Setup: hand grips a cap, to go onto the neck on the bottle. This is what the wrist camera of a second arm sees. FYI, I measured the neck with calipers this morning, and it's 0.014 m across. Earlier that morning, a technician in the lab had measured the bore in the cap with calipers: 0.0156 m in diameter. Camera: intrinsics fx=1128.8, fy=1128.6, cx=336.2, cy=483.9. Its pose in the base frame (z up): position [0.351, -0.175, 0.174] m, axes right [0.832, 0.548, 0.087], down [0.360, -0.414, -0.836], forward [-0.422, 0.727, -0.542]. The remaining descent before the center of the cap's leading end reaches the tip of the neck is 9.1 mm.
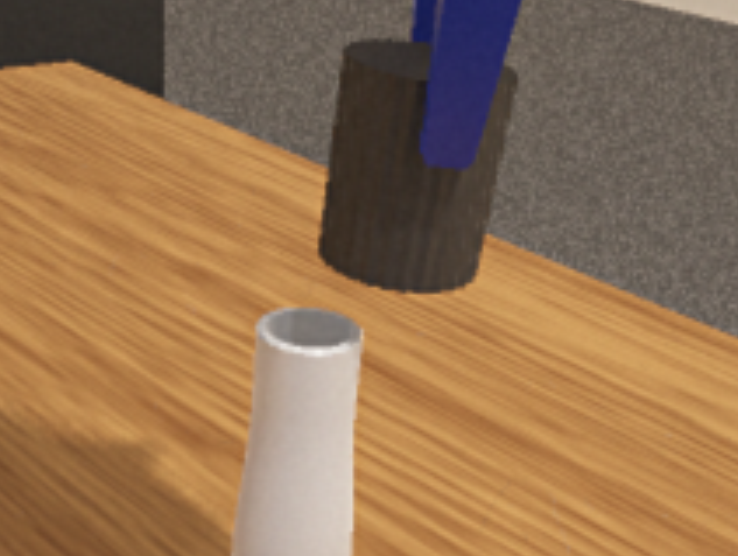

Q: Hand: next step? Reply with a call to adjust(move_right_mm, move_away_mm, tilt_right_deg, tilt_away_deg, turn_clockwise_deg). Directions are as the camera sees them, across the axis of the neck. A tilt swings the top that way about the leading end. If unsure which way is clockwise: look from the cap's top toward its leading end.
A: adjust(-10.4, -3.5, -2, 0, 0)
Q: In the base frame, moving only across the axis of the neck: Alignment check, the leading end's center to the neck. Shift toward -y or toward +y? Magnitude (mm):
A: -y, 8 mm
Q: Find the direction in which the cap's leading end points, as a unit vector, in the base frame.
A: [-0.04, -0.02, -1.00]
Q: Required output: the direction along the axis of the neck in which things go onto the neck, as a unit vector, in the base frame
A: [0.00, 0.00, -1.00]
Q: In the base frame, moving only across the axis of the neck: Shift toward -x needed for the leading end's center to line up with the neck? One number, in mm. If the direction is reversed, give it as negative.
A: 7
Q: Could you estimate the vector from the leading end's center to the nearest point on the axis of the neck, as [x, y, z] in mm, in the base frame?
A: [-7.2, -8.2, 0.0]
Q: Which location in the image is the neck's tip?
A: [309, 328]
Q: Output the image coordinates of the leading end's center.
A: [397, 260]
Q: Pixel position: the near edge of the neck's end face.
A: [305, 352]
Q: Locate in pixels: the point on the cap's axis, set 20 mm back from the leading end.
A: [424, 102]
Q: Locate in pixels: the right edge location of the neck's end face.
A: [363, 334]
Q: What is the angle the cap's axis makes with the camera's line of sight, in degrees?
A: 69.0°
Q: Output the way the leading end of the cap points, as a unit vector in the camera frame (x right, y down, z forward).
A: [-0.13, 0.83, 0.54]
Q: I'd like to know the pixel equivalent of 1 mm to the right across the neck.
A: 7.7
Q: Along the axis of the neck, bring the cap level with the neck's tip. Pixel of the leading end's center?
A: [389, 325]
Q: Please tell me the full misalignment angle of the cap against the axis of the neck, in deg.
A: 2.5°
